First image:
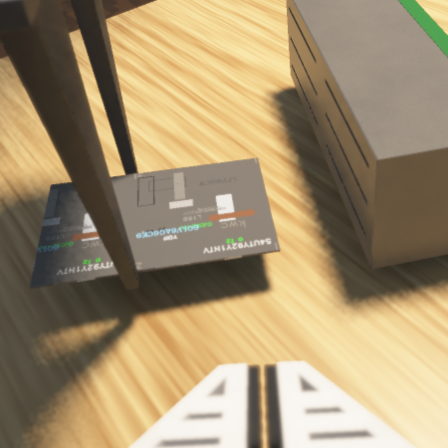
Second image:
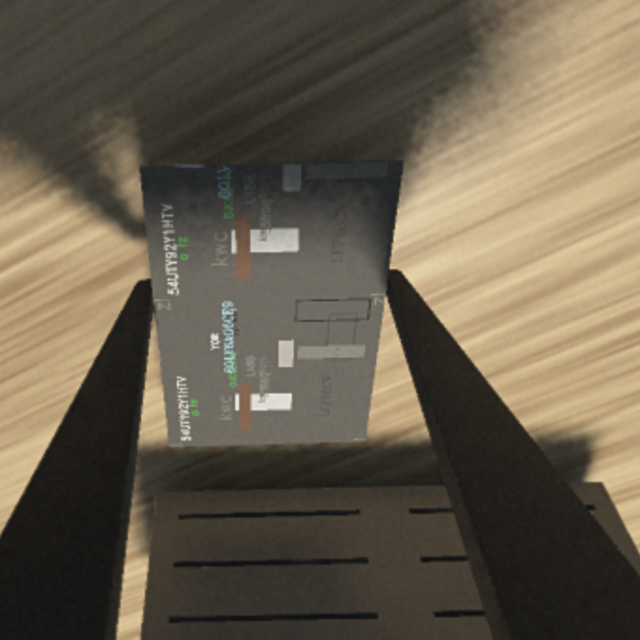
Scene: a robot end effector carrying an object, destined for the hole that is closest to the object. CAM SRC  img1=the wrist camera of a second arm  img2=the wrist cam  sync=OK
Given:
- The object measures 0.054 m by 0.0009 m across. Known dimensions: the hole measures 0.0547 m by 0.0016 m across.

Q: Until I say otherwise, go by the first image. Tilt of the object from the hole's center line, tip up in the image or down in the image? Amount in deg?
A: 2° down
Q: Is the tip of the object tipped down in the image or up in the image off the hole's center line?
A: down
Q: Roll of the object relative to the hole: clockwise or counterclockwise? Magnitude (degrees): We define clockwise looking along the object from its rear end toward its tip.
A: 1° counterclockwise
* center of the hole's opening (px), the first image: (344, 186)
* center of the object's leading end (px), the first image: (268, 200)
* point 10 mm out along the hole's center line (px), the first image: (319, 190)
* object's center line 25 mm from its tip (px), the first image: (204, 209)
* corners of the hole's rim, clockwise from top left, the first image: (326, 144), (365, 233), (365, 236), (326, 147)
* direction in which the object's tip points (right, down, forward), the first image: [0.99, -0.13, 0.11]
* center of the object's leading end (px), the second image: (267, 443)
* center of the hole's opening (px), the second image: (268, 514)
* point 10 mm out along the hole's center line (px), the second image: (268, 492)
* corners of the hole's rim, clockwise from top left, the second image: (179, 514), (357, 510), (358, 514), (179, 518)
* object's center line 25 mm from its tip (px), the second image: (268, 378)
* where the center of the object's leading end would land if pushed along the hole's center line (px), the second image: (268, 514)
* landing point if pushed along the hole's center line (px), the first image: (344, 186)
